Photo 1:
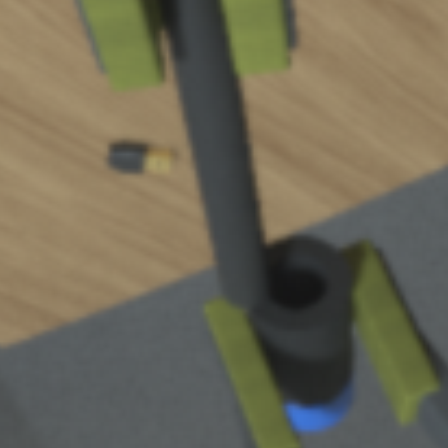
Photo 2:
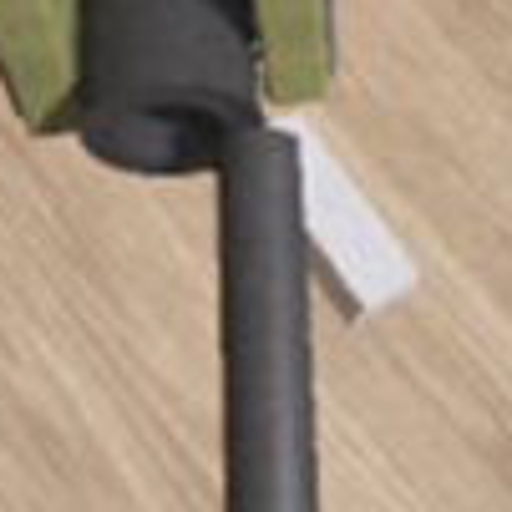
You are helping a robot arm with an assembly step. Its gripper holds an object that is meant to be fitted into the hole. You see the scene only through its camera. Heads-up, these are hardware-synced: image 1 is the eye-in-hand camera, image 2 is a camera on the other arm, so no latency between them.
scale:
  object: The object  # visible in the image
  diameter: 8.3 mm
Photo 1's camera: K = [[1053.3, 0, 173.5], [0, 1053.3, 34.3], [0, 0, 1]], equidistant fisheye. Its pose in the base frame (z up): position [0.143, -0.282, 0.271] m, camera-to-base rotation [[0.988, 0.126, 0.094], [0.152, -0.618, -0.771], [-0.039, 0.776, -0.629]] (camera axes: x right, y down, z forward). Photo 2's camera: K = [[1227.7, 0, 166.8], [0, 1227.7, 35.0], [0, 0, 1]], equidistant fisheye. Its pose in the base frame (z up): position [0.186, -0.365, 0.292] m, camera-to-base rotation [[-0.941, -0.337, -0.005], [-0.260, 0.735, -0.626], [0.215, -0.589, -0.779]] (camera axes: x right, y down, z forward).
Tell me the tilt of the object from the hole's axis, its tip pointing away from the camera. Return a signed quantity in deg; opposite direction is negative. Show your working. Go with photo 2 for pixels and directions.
Tip at [257, 144]
30 mm back along its center line: [270, 465]
If it were straight, that would be at [282, 456]
The difference has a component of 11.1 px farther from the camera
At about 3.03 px/mm, that's 11.1 / 3.03 = 3.7 mm
Its back end leans asin(3.7 / 30) = 7° that way, so its tip points closer to the camera
=> -7
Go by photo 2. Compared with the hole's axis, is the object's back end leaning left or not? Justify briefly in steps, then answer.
Tip at [257, 144]
30 mm back along its center line: [270, 465]
If it were straight, that would be at [282, 456]
The difference has a component of 11.3 px left
At about 11.91 px/mm, that's 11.3 / 11.91 = 0.9 mm
Its back end leans asin(0.9 / 30) = 2° that way, so its tip points right
=> Yes
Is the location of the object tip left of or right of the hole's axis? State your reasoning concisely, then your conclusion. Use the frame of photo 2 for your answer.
Tip at [257, 144], hole at [171, 133]
Gap along the axis ≈ 1.1 mm
Pushed straight in, it lands at [256, 133]
Its miss has a component of 85.3 px right
Scale that way ≈ 10.7 px/mm
Offset = 85.3 / 10.7 = 8.0 mm
=> Right
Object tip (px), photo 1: [246, 287]
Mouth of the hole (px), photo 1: [297, 281]
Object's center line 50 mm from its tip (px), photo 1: [204, 60]
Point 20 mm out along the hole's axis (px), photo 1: [288, 218]
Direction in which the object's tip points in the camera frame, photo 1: [0.16, 0.74, 0.66]
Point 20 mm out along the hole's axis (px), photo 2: [179, 334]
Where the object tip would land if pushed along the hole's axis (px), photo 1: [247, 290]
